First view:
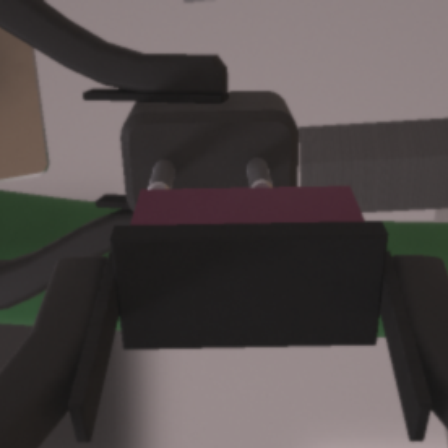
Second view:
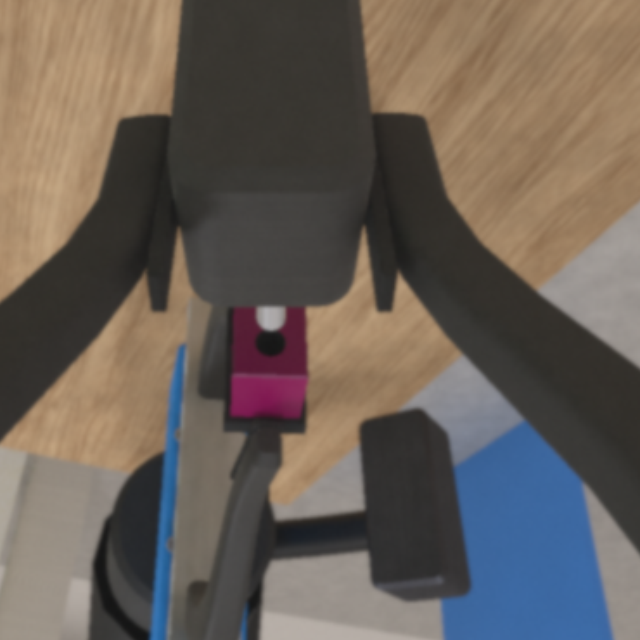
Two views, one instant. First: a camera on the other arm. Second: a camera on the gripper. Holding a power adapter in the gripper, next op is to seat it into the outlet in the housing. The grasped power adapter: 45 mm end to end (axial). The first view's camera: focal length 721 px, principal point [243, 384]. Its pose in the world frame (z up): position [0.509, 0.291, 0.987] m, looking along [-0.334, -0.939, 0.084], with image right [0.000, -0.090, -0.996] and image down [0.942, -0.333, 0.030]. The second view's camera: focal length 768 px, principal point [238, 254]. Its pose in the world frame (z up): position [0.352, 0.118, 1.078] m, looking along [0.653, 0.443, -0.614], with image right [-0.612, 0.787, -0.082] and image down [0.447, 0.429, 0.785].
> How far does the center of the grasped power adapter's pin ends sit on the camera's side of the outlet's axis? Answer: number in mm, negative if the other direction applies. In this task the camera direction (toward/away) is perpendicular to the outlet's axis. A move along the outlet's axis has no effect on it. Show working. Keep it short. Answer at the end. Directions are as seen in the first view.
The first view: leading end at [210, 193], outlet at [245, 227]
The second view: leading end at [271, 267], outlet at [270, 297]
Let g be the gap along the axis, d the offset away from the first view's camera, and s the offset to the right in the first view
s ≈ -6.1 mm
In the first view it looks 6.7 mm out along the axis: 0.37 g - 0.93 d - 0.06 s = 6.7
In the second view it looks 4.9 mm out along the axis: 0.51 g - 0.1 d + 0.85 s = 4.9
Solving: g = 20.0 mm, d = 1.1 mm
So: -1.1
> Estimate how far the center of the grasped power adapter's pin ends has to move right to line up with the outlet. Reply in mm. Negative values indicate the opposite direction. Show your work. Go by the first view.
Leading end at [210, 193], outlet at [245, 227]
Gap along the axis ≈ 19.8 mm
Pushed straight in, it lands at [208, 234]
Its miss has a component of 37.6 px left
Scale that way ≈ 6.2 px/mm
Offset = 37.6 / 6.2 = 6.1 mm
So: +6.1
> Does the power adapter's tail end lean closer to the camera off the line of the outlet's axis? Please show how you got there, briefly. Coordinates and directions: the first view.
Leading end at [210, 193]
30 mm back along its center line: [211, 154]
If it were straight, that would be at [213, 146]
The difference has a component of 7.9 px farther from the camera
At about 4.6 px/mm, that's 7.9 / 4.6 = 1.7 mm
Its tail end leans asin(1.7 / 30) = 3° that way, so its leading end points closer to the camera
So: no
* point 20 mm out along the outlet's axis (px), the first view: [243, 186]
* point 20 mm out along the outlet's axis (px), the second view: [277, 236]
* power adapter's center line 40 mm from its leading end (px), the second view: [270, 88]
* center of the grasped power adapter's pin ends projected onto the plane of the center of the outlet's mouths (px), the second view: [265, 325]
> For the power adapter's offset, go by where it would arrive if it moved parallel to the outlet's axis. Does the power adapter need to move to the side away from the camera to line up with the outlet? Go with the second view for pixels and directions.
Yes
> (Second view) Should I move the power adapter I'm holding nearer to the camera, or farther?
I should move it farther.
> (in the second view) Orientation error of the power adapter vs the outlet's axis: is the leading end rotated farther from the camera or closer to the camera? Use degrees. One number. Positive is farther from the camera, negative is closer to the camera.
+1
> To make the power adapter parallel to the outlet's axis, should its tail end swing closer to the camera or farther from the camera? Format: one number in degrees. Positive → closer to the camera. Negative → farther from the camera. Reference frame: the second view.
-1
